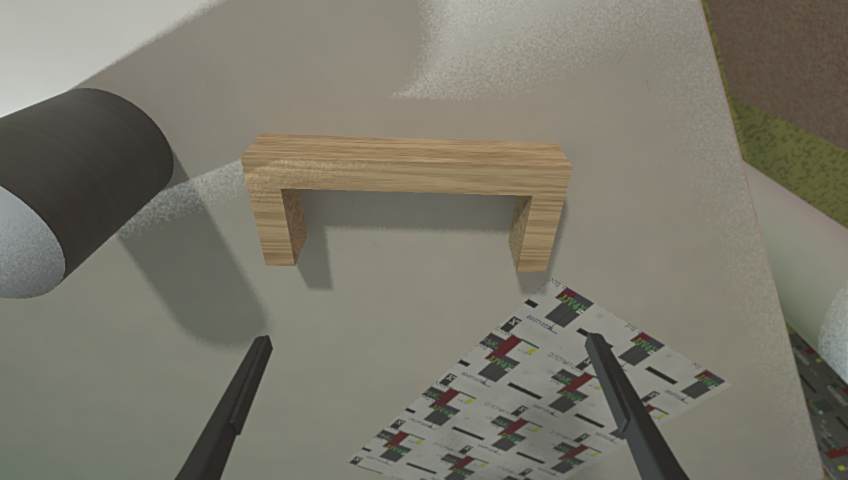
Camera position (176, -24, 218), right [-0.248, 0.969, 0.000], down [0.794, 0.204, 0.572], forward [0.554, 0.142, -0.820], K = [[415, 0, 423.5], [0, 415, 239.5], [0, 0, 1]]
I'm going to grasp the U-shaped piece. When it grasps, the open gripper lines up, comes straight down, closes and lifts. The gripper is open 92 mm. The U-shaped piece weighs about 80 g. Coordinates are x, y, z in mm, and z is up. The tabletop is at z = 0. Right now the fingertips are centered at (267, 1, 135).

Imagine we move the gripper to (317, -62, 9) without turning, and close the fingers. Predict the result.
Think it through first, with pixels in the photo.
Open fingertips: (223, 214) and (380, 212)
Their height above the table: 9 mm
Way in: clear.
The fingers overlap it by 22 mm from their tips.
Width at the pads: 16 mm
Once gripped, the pads press on it head-on.
Weight: about 80 g
Center of mass: (408, 185), 76 mm horizontally from the middle of where it's gripped
The pads can hold that.
Answer: It's held firmly, and lifts cleanly.
